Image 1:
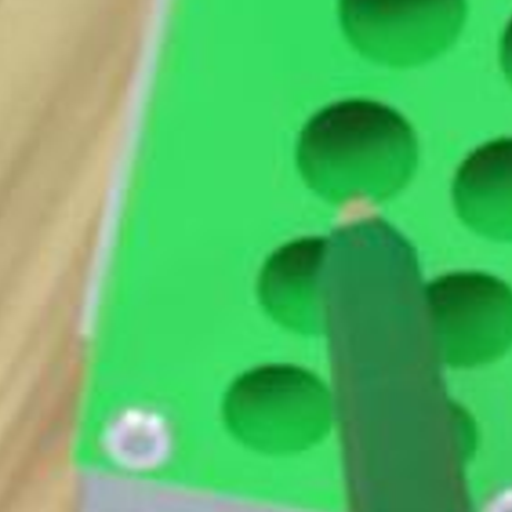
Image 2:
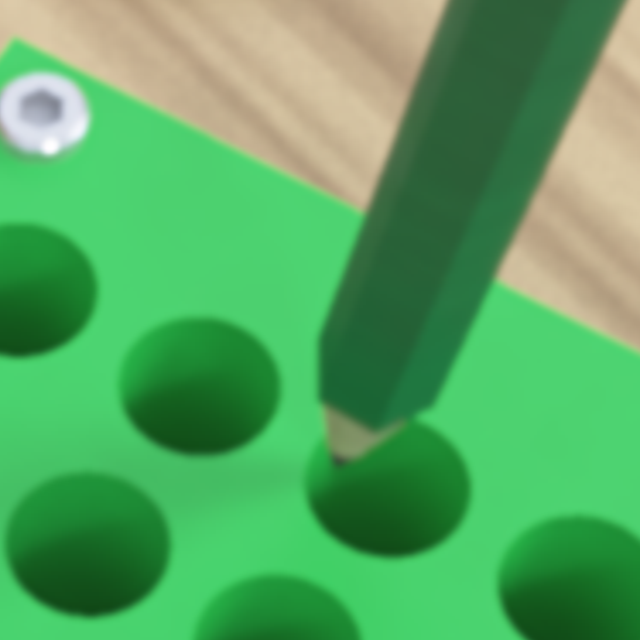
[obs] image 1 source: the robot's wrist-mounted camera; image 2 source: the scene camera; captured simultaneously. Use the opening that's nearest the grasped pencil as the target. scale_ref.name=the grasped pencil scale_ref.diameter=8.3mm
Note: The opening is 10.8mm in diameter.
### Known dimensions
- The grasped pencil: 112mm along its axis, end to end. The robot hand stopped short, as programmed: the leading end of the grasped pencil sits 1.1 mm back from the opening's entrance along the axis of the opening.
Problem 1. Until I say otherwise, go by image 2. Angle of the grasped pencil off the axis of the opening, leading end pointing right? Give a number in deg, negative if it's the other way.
-4

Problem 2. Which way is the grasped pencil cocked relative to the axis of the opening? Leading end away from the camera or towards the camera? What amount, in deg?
away, 3°

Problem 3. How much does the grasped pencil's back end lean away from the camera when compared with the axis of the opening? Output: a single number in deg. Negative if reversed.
-3

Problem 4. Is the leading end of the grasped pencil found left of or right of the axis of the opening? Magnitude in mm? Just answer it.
left, 3 mm
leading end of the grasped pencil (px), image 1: (356, 195)
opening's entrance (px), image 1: (357, 154)
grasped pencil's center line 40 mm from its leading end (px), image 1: (398, 443)
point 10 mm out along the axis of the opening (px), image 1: (360, 213)
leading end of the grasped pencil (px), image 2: (338, 460)
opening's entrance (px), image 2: (387, 485)
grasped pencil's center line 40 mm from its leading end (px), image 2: (482, 123)
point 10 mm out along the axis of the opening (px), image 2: (410, 404)
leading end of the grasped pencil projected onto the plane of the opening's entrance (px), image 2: (335, 469)
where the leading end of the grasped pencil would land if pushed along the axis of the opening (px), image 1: (355, 189)
